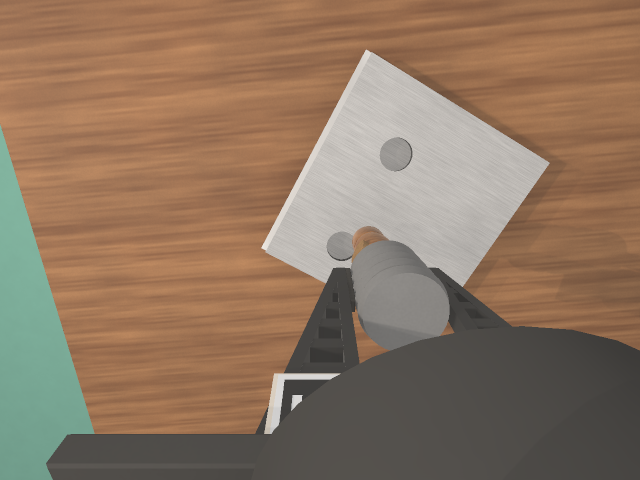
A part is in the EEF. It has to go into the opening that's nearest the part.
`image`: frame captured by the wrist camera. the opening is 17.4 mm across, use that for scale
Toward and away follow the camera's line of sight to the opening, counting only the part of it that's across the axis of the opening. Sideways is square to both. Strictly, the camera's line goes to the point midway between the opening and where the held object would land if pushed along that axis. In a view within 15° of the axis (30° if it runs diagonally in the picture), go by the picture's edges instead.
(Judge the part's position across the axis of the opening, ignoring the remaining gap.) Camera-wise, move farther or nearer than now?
Farther

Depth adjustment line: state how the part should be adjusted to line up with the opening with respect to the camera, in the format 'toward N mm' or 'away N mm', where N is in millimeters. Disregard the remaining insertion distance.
away 4 mm

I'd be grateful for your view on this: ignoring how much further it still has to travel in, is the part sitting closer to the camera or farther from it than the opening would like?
closer

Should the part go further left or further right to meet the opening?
left

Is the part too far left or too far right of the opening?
right
